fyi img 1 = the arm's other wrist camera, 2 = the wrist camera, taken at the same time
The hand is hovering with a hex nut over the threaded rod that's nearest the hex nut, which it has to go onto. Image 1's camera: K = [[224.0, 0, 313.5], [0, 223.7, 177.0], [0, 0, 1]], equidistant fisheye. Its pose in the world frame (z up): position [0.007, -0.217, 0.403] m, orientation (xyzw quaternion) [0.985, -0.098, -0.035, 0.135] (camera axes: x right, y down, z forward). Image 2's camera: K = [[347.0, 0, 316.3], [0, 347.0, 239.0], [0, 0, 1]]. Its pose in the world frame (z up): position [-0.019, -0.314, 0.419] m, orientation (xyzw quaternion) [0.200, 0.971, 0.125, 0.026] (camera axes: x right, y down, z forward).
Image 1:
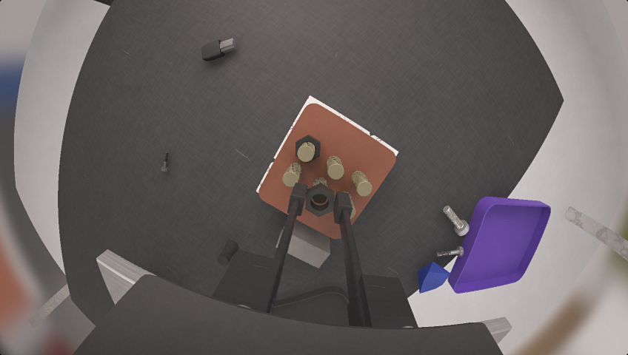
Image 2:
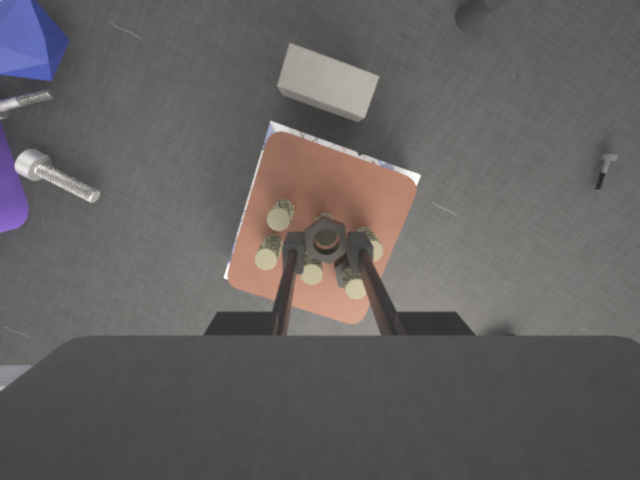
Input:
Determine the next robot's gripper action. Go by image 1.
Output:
It's lined up and straight, so guide it straight on.
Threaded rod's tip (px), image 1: [319, 196]
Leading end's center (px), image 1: [319, 197]
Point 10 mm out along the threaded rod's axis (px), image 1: [319, 201]
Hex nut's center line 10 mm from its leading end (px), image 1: [319, 202]
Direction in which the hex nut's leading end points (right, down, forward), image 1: [0.04, -0.28, 0.96]
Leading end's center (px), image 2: [325, 236]
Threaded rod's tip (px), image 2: [325, 235]
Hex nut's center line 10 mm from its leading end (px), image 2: [326, 242]
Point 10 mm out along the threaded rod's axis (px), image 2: [326, 240]
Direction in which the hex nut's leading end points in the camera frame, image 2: [0.00, -0.25, 0.97]
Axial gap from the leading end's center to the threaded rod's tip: 0.0015 m
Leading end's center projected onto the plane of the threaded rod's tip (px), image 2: [325, 236]
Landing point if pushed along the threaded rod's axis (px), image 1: [320, 196]

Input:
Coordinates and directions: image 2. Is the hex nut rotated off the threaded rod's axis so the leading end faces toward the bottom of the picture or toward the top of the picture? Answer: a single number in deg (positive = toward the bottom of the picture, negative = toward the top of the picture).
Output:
0.1
